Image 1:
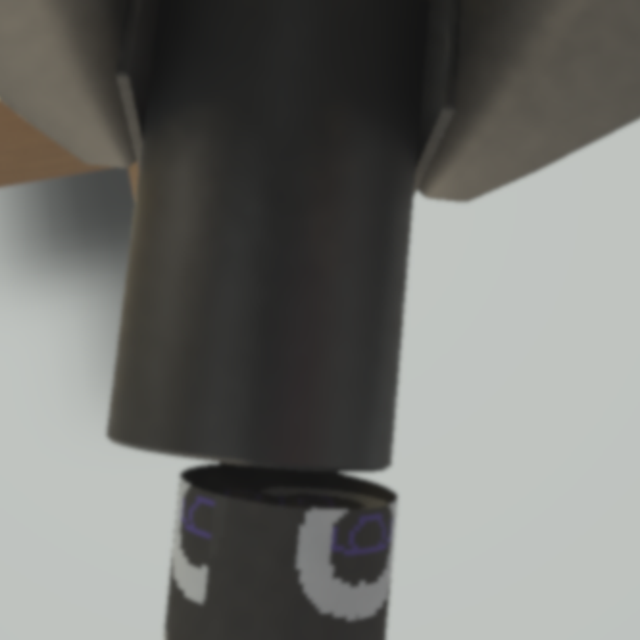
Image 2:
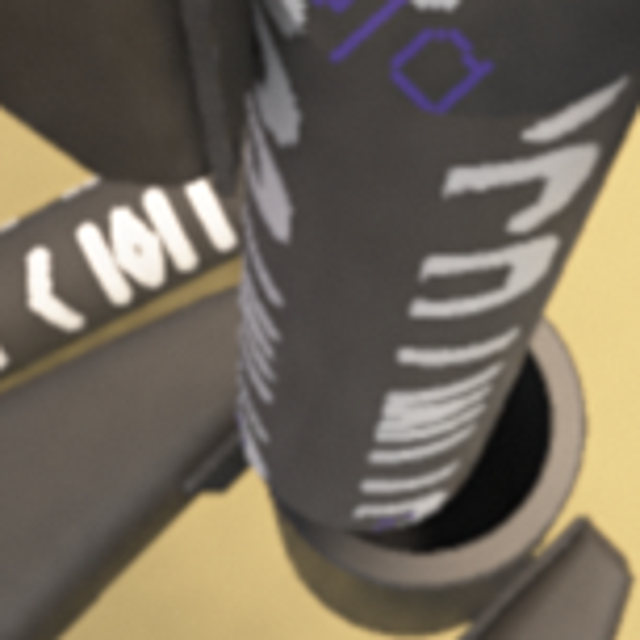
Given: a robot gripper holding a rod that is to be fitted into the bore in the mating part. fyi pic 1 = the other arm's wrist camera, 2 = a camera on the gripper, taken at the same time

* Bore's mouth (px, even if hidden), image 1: x=248, y=453
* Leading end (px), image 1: x=288, y=484
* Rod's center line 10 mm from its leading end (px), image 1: x=277, y=600
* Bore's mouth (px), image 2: x=421, y=420
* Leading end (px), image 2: x=362, y=405
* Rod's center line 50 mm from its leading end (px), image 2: x=411, y=202
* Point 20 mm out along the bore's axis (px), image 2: x=428, y=372
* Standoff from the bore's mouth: 2 mm
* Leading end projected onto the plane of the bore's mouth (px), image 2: x=362, y=410
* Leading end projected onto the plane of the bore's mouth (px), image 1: x=291, y=459
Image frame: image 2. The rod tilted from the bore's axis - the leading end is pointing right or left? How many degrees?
Left, 3.2 degrees
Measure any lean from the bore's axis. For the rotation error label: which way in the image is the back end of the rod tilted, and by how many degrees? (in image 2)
Right, 3.2°
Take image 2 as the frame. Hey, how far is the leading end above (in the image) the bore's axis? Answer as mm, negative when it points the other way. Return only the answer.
1
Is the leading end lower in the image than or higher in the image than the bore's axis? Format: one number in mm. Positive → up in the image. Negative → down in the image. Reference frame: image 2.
1
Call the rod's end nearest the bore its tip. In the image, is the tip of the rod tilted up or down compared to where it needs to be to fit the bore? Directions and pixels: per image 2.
down
